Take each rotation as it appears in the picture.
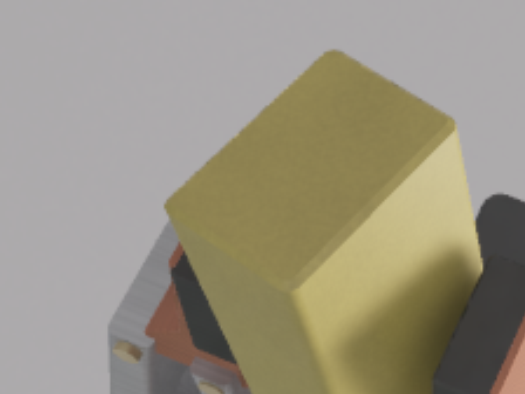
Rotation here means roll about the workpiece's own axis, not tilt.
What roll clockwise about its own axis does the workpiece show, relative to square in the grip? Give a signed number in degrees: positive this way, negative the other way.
+17
